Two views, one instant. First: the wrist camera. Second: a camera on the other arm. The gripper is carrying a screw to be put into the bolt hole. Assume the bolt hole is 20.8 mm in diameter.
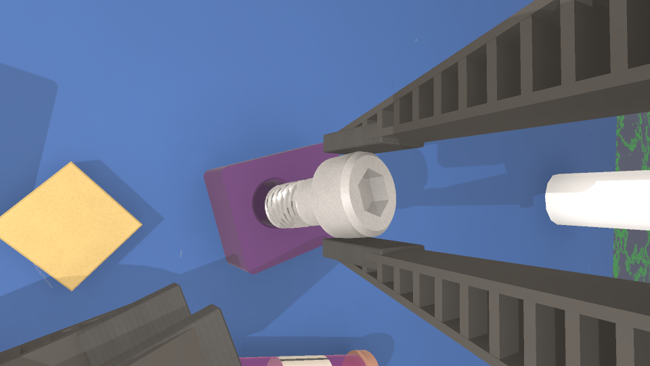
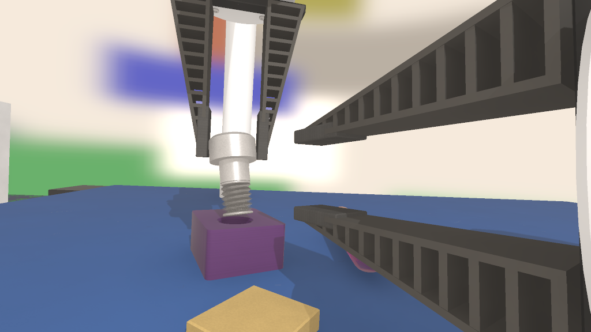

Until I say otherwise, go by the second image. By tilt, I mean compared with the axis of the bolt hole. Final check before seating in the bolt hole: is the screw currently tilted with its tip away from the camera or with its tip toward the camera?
It is tilted with its tip 13° toward the camera.

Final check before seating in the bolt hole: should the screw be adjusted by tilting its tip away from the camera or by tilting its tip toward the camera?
It should be adjusted by tilting its tip 13° away from the camera.

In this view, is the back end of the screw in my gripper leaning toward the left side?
Yes

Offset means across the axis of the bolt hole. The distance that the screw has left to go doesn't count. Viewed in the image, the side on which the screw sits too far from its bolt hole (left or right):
Right

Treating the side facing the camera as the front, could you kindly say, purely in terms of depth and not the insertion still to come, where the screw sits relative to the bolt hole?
Behind it
